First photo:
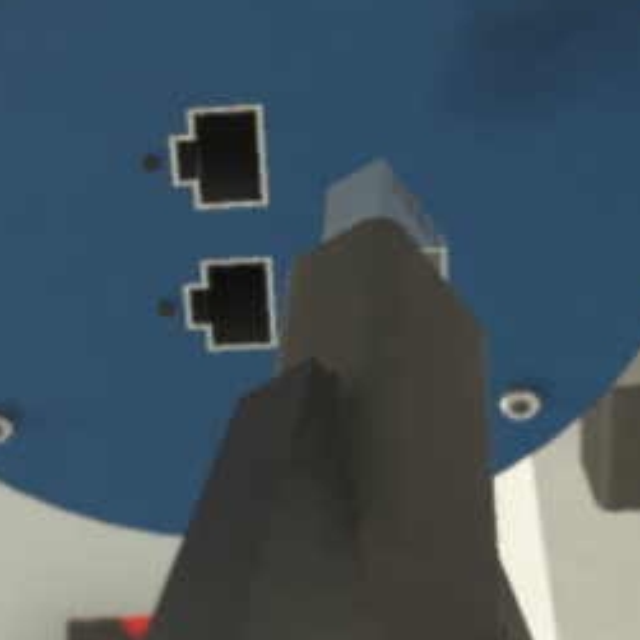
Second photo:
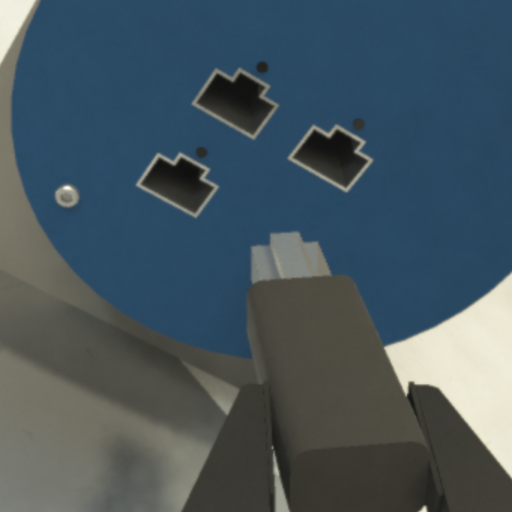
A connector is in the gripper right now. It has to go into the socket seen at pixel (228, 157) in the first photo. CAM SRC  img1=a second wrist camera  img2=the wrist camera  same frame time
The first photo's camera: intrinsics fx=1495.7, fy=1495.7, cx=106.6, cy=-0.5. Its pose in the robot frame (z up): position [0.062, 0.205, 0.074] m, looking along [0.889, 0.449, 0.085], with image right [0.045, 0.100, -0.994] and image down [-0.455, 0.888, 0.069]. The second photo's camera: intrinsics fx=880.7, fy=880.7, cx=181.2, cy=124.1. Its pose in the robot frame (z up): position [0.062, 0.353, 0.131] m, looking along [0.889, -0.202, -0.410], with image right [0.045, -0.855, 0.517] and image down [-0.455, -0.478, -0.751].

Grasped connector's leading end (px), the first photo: (387, 213)
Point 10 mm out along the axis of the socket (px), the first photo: (230, 210)
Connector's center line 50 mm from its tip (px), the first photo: (378, 590)
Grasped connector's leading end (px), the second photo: (284, 259)
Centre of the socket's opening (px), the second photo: (330, 159)
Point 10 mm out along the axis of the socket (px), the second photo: (336, 188)
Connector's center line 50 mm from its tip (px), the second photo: (355, 471)
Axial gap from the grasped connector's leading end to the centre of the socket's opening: 12.0 mm
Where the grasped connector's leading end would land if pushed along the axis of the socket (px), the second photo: (280, 221)
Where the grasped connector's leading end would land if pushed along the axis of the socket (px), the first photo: (374, 148)

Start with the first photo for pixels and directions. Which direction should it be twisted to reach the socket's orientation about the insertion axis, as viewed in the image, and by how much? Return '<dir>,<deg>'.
clockwise,33

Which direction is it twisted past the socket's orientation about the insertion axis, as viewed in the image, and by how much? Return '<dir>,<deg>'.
counterclockwise,33

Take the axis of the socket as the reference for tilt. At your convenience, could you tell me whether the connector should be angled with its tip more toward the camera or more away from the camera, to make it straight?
Toward

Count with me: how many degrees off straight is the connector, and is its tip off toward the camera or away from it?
3 degrees, away from the camera.

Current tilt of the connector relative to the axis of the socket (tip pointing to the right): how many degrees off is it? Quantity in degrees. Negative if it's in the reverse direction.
7
